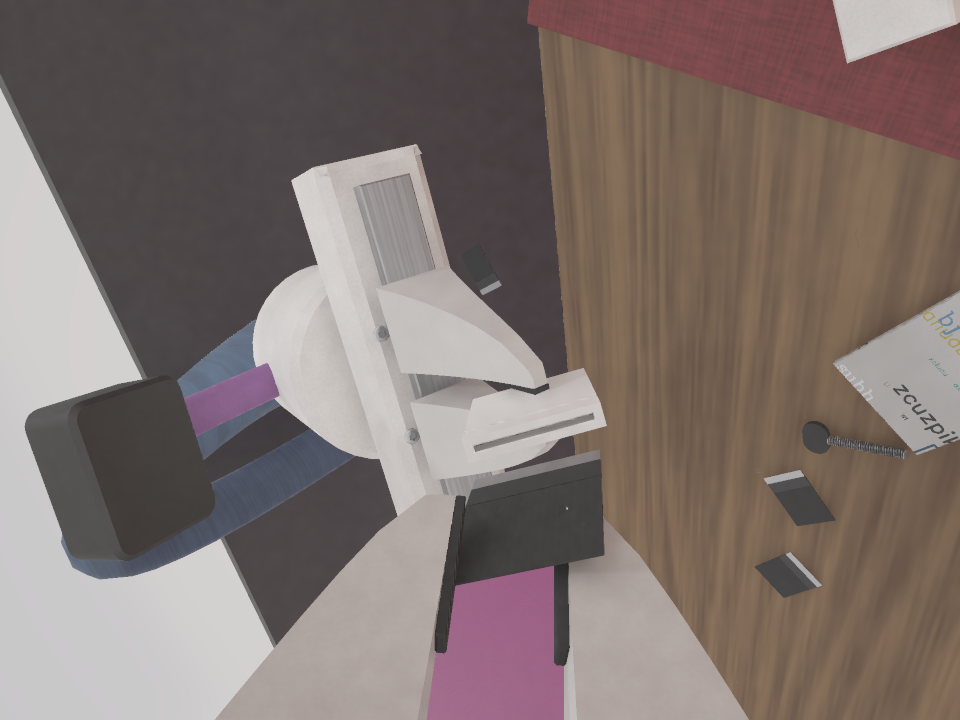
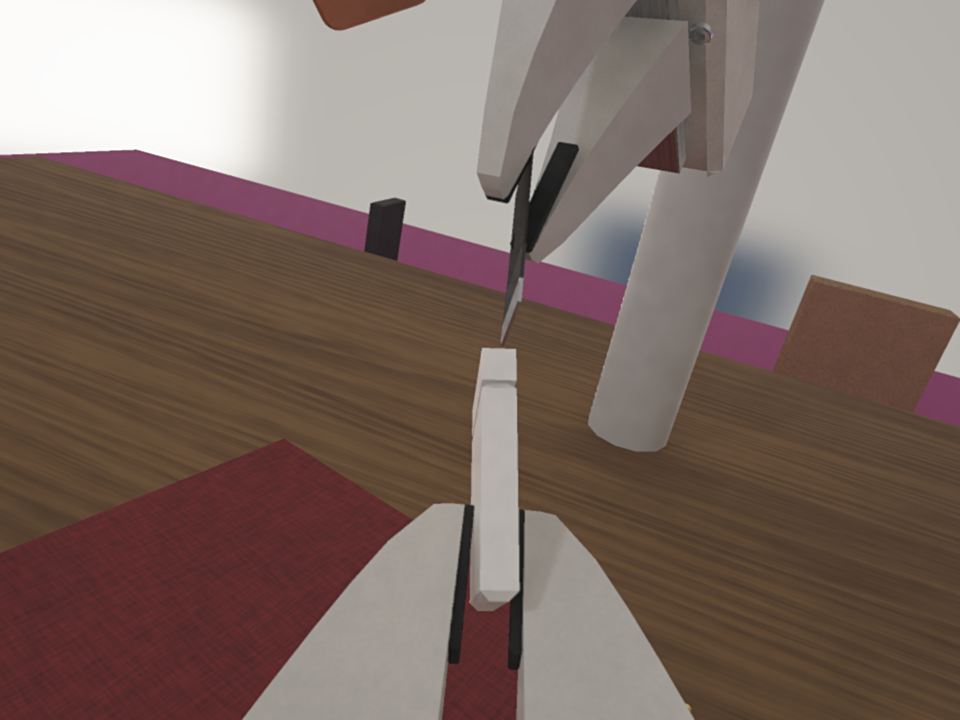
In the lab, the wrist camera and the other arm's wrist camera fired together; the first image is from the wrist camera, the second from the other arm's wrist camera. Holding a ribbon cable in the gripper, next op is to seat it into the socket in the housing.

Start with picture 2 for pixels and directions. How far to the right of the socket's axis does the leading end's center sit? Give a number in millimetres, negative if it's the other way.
3.1
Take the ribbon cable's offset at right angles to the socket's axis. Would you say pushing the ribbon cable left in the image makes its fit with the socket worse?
No
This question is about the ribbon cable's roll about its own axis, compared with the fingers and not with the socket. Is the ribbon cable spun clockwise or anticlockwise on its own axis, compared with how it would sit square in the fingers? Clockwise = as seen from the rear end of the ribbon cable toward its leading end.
Anticlockwise
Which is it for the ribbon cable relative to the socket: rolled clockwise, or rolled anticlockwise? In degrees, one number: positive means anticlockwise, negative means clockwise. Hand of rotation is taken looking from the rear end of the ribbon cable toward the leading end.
1.5
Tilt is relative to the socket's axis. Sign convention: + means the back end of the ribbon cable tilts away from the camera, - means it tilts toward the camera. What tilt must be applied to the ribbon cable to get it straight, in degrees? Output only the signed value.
+7.0
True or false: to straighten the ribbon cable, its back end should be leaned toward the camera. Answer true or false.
false
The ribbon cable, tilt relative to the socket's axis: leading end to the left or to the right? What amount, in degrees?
5.4° left
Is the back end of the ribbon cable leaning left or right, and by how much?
Right, 5.4°
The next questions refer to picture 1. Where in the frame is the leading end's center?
(536, 466)
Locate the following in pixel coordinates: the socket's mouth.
(533, 433)
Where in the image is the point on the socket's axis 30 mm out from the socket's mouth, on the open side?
(537, 489)
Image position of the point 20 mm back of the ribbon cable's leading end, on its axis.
(526, 523)
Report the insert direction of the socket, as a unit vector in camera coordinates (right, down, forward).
[0.06, -0.19, 0.98]
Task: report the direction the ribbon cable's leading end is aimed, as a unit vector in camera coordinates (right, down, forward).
[0.16, -0.30, 0.94]
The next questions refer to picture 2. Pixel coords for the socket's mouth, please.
(491, 383)
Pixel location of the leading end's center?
(509, 326)
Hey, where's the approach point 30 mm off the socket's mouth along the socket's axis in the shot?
(492, 233)
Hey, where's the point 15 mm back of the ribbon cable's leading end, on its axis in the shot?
(517, 247)
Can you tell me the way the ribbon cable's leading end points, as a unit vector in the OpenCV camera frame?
[-0.10, 0.96, -0.28]
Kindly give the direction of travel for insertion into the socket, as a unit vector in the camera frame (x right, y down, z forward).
[-0.01, 0.92, -0.40]
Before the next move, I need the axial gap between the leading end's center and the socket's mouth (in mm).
10.6
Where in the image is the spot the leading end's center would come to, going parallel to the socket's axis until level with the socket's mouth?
(510, 382)
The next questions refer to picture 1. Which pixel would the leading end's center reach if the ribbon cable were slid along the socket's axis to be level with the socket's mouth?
(535, 448)
